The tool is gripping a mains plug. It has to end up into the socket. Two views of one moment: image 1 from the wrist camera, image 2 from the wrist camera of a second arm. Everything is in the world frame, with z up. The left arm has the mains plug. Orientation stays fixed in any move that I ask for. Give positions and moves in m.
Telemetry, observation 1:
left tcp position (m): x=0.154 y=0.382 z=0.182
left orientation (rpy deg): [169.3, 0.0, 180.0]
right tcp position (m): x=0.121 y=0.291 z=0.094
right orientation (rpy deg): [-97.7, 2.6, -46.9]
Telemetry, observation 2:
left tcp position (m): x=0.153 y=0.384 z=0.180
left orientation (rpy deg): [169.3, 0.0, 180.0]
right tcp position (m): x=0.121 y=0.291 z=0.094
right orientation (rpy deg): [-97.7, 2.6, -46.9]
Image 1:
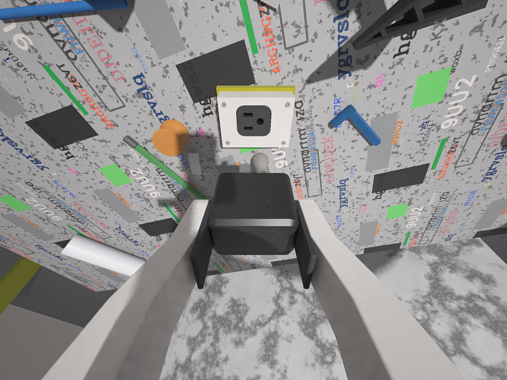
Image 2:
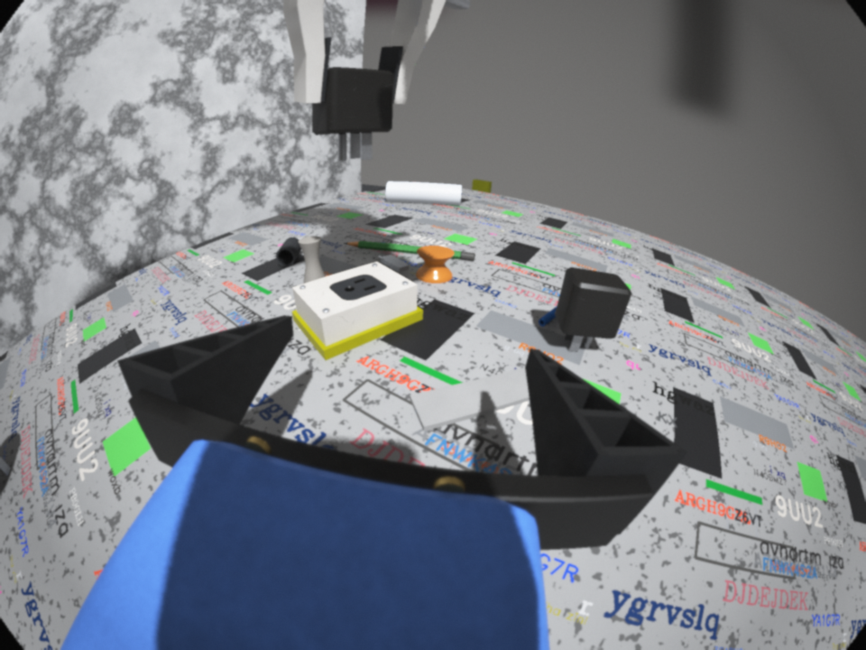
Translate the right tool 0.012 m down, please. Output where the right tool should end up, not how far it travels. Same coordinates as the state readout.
x=0.121 y=0.291 z=0.082
